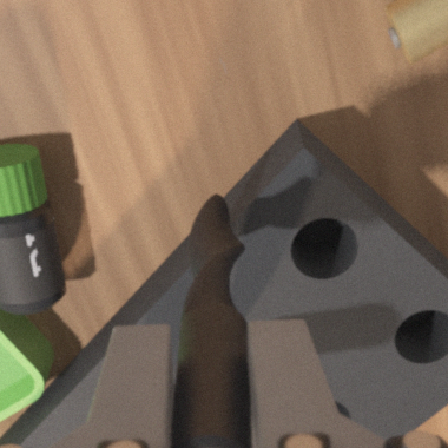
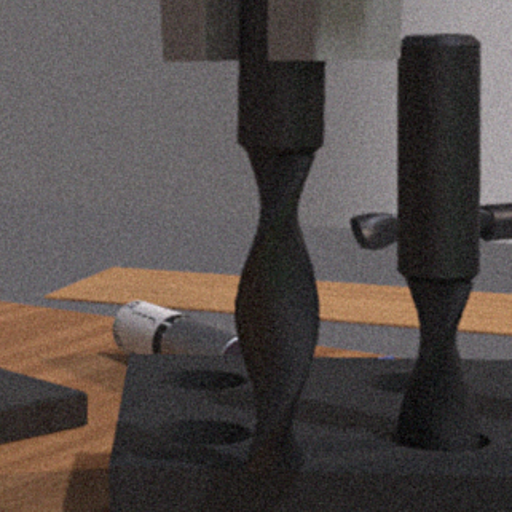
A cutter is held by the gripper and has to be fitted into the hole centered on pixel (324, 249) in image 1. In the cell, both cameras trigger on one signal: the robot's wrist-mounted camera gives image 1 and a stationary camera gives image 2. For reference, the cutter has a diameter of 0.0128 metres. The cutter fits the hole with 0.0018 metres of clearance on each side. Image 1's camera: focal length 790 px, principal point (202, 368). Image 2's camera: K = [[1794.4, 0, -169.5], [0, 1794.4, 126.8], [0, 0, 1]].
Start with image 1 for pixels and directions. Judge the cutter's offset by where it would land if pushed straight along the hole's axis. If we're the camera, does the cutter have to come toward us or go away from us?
away from us

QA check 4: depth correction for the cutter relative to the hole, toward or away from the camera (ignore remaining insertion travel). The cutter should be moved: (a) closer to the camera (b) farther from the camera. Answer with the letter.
b

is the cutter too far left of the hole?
yes

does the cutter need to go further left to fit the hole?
no

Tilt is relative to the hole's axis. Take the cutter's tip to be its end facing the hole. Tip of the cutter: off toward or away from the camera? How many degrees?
Toward, 2°

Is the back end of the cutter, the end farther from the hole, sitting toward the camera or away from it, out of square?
Away from it
